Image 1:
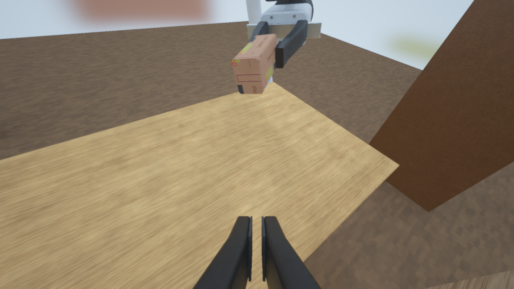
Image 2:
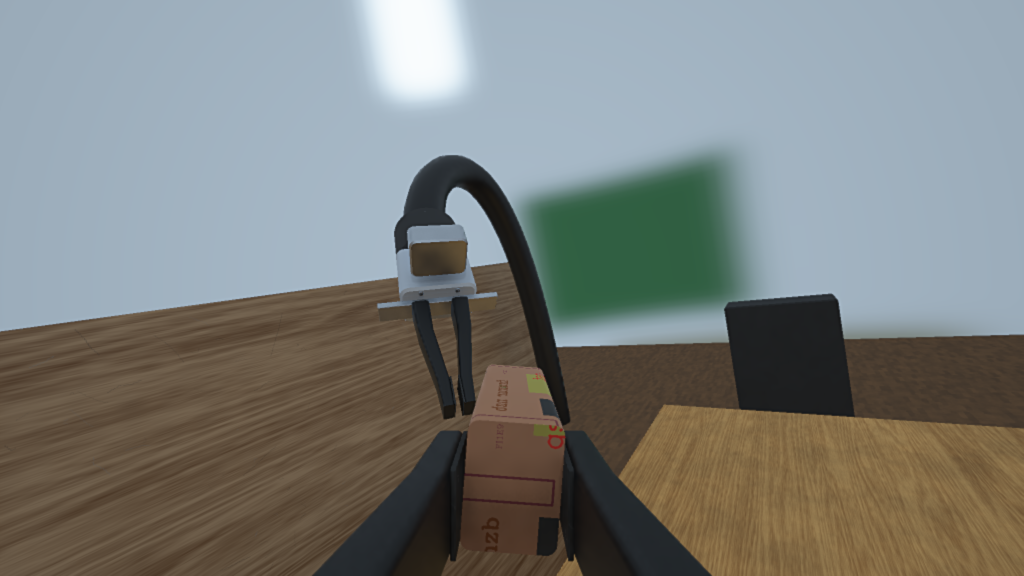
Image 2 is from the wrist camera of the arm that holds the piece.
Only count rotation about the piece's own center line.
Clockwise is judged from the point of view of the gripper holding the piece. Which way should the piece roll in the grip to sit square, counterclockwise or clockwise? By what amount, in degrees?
4° counterclockwise
